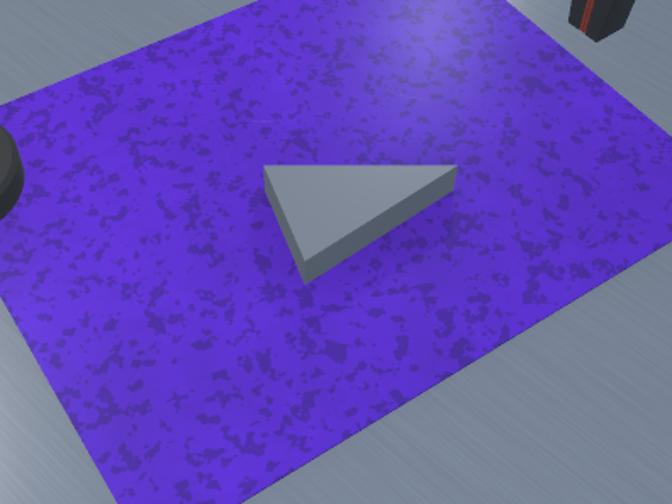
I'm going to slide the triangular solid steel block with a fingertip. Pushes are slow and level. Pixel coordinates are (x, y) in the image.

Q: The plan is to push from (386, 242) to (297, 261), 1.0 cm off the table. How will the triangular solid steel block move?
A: It slides, and turns clockwise by about 15° (seen from above).

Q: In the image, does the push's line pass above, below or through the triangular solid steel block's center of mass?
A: Below it

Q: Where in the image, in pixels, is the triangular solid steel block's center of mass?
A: (342, 208)

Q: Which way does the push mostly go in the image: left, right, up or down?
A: left
